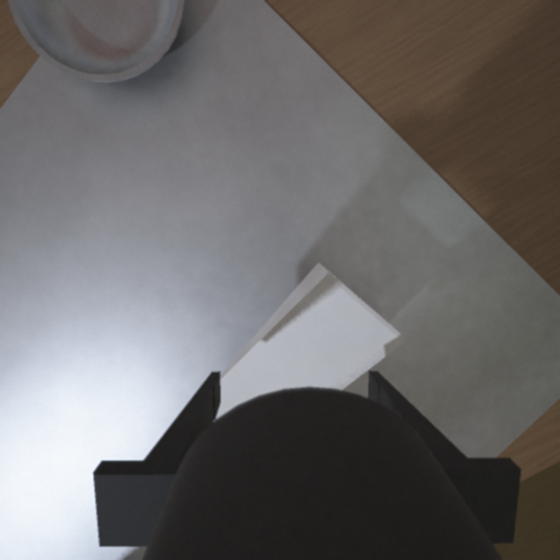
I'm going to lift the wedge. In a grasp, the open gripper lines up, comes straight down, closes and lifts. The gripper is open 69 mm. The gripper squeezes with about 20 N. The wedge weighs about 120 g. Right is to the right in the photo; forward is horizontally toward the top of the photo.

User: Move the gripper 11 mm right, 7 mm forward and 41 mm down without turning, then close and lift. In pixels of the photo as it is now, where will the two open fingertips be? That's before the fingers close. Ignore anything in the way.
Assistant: (251, 342) and (371, 342)

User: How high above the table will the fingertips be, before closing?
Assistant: 9 mm

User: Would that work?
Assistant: No
